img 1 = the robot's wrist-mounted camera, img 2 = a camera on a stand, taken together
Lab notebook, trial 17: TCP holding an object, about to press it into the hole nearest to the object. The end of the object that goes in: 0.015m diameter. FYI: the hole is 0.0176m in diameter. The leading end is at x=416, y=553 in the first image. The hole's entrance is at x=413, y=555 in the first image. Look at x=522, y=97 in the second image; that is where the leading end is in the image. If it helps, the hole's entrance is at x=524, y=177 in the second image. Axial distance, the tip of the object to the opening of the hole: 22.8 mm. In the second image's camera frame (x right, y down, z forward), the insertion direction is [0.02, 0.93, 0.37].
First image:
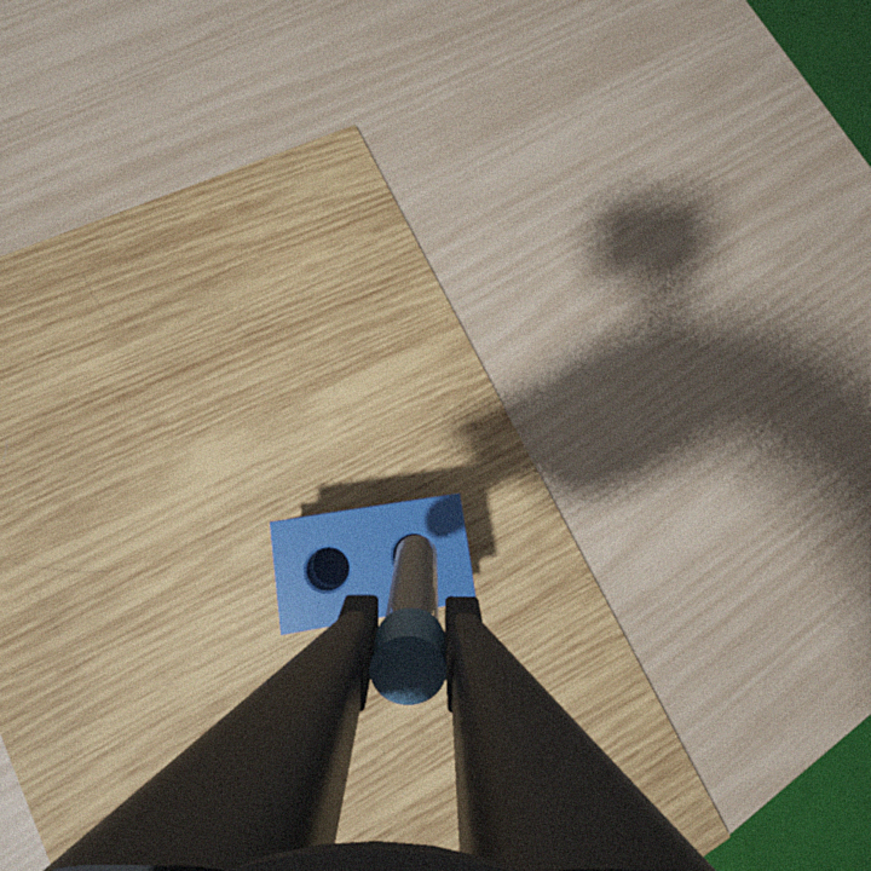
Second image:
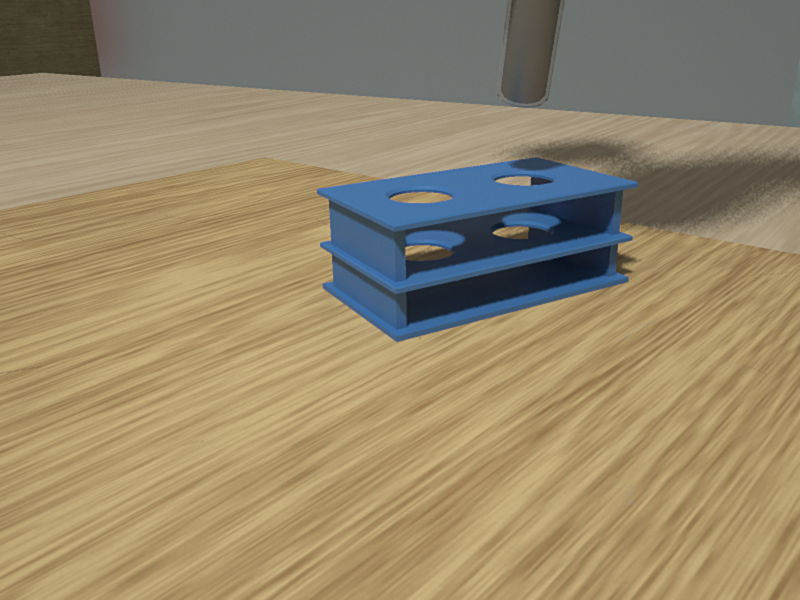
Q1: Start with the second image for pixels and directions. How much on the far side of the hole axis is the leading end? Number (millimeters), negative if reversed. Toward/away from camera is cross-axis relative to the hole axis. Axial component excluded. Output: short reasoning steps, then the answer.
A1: Leading end at x=522, y=97, hole at x=524, y=177
Gap along the axis ≈ 22.8 mm
Pushed straight in, it lands at x=519, y=175
Its miss has a component of 1.9 px away from the camera
Scale that way ≈ 0.74 px/mm
Offset = 1.9 / 0.74 = 2.6 mm
=> 2.6
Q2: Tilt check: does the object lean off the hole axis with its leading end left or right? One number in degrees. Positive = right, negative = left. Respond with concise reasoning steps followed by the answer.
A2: Leading end at x=522, y=97
20 mm back along its center line: x=532, y=28
If it were straight, that would be at x=525, y=23
The difference has a component of 7.0 px right
At about 3.69 px/mm, that's 7.0 / 3.69 = 1.9 mm
Its rear end leans asin(1.9 / 20) = 5° that way, so its leading end points left
=> -5
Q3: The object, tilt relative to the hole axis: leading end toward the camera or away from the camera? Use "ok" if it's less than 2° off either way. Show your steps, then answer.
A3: If it were straight, the object would be seen about 83° from end-on
It's seen about 65° from end-on
Its rear end leans 83 - 65 = 18° toward the camera, so its leading end points away from the camera
=> away
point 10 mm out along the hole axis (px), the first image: x=415, y=557
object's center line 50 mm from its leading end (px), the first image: x=411, y=632
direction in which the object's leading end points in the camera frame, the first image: [-0.01, -0.17, 0.98]
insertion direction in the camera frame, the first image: [-0.09, 0.15, 0.98]
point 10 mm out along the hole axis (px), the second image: x=525, y=143
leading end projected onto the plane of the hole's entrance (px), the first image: x=414, y=547
